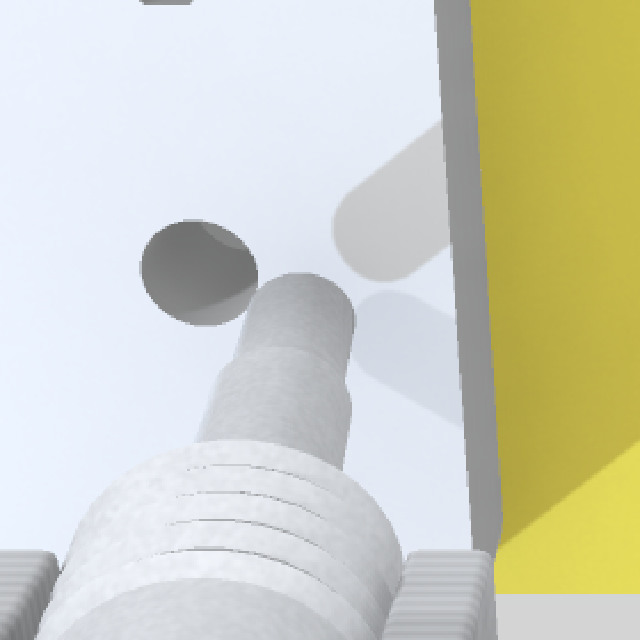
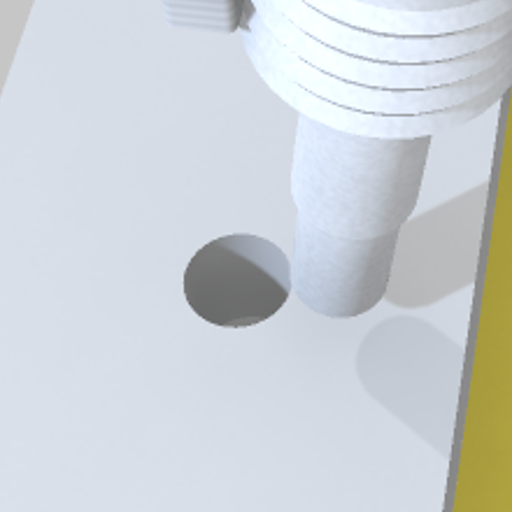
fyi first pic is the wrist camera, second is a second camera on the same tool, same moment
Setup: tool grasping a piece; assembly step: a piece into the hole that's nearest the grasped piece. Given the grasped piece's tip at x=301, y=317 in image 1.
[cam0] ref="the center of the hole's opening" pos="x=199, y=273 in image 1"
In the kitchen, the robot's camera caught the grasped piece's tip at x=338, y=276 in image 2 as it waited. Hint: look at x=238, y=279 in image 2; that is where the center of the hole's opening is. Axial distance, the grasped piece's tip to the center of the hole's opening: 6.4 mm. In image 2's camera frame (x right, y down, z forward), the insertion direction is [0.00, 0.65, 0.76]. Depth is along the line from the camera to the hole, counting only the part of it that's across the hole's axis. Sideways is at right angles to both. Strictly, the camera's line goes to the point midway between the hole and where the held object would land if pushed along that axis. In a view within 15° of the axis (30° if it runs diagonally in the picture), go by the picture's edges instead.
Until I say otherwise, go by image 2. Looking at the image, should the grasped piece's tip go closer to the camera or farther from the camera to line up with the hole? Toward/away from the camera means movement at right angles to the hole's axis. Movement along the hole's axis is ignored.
Farther
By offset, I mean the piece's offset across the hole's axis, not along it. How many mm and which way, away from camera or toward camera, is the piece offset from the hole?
5.1 mm toward the camera.
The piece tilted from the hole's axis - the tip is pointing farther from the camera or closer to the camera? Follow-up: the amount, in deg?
2 deg farther
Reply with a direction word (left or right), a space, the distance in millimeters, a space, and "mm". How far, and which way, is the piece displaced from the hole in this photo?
right 11.3 mm
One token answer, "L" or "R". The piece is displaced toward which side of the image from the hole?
R
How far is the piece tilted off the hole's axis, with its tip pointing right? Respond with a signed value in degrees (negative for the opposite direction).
-7
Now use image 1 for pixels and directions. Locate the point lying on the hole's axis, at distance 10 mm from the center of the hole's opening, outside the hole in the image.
x=170, y=317
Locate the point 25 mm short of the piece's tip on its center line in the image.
x=271, y=445
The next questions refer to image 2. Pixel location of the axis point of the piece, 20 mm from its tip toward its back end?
x=356, y=176
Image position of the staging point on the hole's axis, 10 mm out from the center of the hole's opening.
x=231, y=231
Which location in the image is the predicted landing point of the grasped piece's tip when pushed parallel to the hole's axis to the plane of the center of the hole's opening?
x=340, y=306
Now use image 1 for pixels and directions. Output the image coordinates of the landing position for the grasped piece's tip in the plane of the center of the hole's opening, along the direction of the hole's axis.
x=316, y=289
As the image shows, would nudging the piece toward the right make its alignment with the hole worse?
Yes
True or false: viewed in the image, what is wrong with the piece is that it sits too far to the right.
True
